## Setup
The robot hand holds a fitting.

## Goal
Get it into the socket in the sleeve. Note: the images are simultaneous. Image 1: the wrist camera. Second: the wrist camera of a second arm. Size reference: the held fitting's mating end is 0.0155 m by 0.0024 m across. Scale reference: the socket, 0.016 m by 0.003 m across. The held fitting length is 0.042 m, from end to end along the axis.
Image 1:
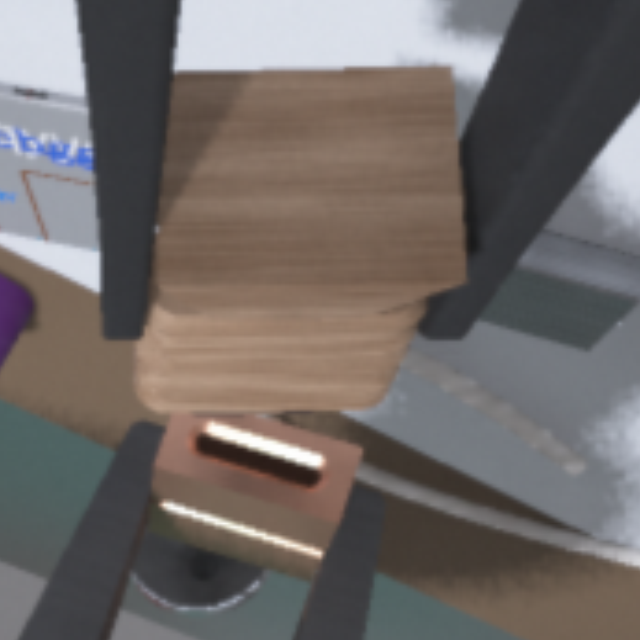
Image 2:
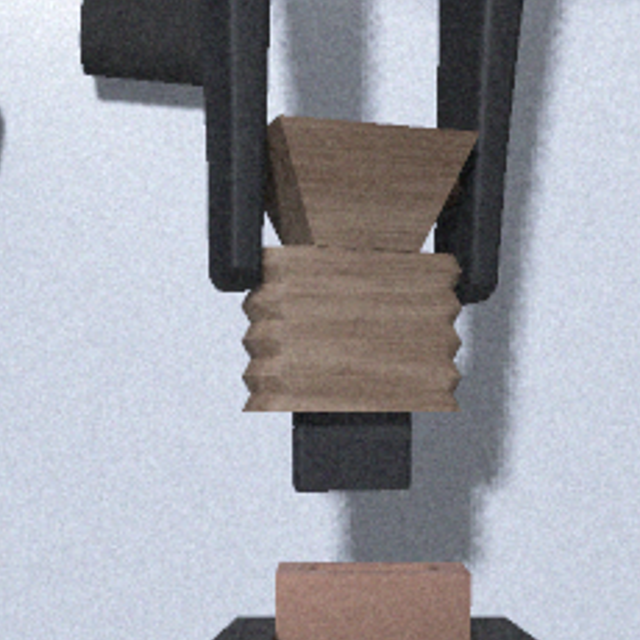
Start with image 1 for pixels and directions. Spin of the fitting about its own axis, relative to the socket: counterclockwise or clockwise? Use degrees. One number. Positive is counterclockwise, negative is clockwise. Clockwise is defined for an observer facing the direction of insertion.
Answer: +19
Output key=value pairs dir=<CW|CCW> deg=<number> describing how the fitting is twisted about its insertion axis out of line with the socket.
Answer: dir=CCW deg=19
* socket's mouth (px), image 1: (258, 457)
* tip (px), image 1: (252, 405)
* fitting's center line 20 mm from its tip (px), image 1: (273, 315)
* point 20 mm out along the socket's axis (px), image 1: (279, 380)
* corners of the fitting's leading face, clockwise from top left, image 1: (188, 397), (315, 395), (316, 414), (188, 416)
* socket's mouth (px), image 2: (371, 567)
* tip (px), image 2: (352, 490)
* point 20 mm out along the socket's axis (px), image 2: (372, 404)
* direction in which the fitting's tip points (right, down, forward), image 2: [0.00, 1.00, 0.06]
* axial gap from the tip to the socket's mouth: 9.4 mm
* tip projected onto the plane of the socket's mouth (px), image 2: (352, 566)
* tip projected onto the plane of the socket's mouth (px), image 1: (243, 440)
